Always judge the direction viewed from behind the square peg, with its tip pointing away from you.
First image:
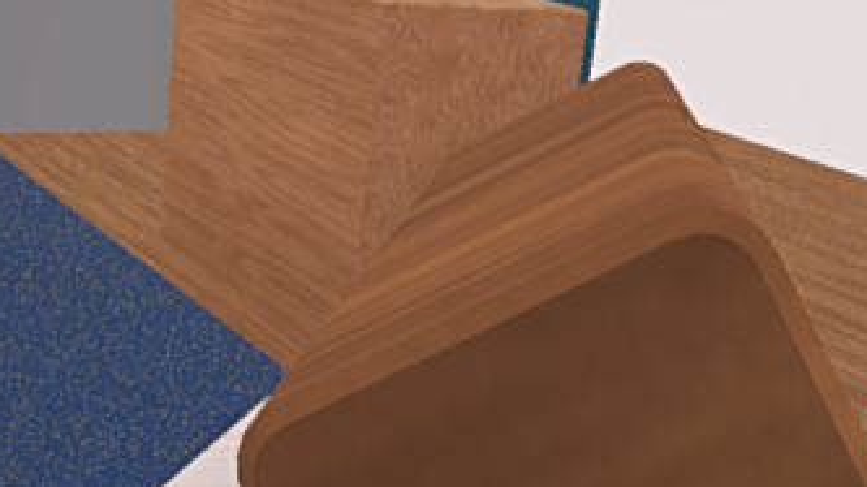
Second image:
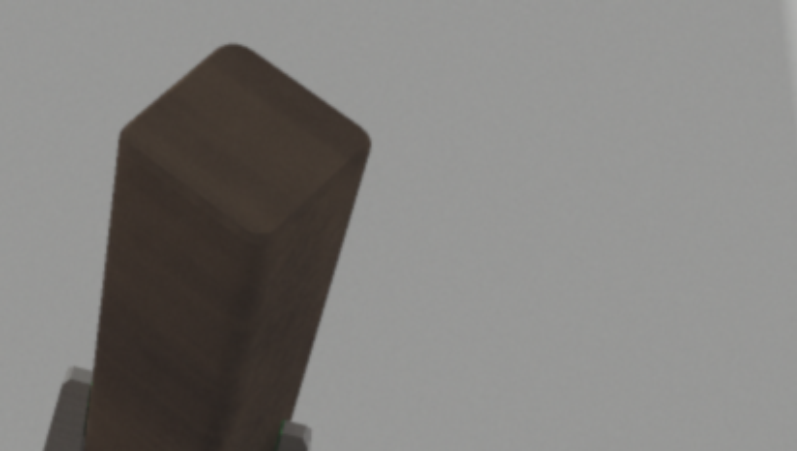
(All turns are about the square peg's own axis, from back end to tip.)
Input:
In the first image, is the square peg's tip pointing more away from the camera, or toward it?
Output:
away
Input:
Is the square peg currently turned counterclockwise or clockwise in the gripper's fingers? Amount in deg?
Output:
counterclockwise, 26.2 degrees
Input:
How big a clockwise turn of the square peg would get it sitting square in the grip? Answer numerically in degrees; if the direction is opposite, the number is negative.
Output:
26.2
